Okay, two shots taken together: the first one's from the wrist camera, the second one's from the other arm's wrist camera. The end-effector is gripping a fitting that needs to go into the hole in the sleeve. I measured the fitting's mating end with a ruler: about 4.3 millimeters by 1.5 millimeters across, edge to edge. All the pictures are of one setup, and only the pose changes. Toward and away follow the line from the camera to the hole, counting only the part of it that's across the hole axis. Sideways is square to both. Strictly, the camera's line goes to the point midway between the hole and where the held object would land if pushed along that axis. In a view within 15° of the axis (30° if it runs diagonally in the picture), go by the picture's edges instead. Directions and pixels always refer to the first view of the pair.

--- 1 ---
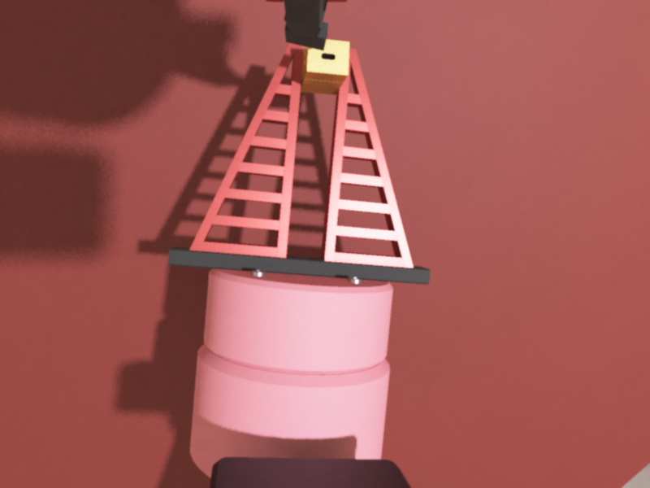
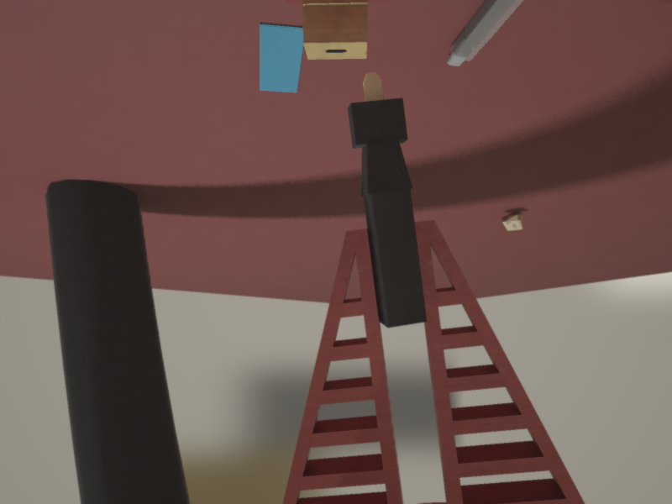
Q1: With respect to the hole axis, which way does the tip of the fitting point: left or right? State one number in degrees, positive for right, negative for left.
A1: +7

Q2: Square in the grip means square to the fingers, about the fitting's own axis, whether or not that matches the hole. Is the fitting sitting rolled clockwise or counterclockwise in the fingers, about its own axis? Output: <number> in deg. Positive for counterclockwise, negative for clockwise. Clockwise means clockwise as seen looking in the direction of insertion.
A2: -13

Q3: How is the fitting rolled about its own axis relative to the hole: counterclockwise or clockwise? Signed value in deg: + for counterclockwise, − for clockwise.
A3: -10
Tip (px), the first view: x=306, y=47
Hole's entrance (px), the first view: x=328, y=56

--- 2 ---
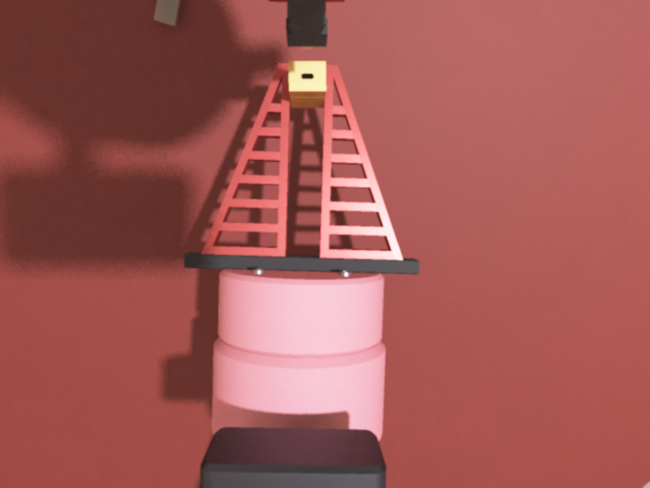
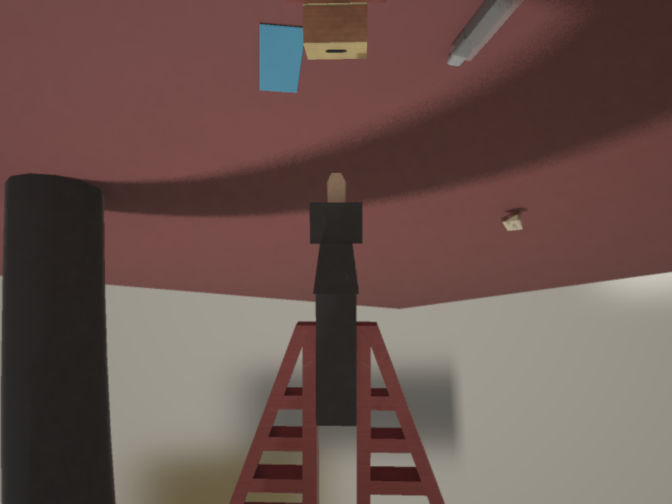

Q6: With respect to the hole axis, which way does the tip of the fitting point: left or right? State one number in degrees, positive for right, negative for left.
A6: 0

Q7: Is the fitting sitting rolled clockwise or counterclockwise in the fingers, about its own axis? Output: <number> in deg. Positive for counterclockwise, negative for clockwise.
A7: 0

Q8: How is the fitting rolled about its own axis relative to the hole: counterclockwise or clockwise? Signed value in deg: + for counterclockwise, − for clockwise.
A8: 0
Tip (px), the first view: x=307, y=47
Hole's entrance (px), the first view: x=307, y=76
